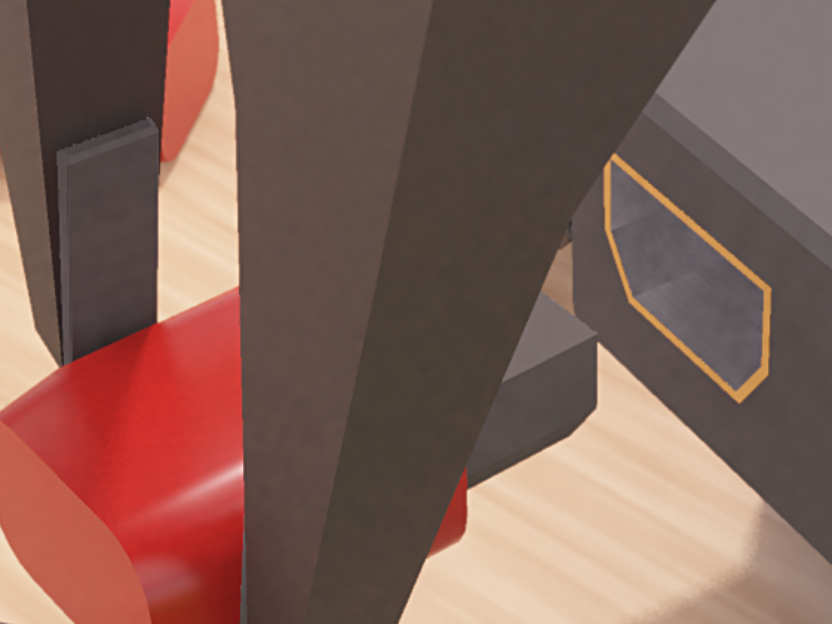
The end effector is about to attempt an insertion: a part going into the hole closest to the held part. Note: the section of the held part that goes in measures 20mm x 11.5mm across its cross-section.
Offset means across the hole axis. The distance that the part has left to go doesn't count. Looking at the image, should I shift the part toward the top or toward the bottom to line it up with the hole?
Shift it toward the bottom of the image.

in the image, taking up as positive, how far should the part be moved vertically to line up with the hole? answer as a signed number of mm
-2 mm

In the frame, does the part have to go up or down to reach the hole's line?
It has to go down in the frame.

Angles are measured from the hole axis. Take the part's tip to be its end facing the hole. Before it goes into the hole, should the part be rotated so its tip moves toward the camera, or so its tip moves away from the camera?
It should be rotated so its tip moves toward the camera.

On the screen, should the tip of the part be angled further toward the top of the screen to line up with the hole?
No

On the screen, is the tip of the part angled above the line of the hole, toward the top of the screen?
Yes

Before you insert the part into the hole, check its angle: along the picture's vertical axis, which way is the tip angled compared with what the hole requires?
Up

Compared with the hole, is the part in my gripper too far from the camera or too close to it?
It's too close to the camera.
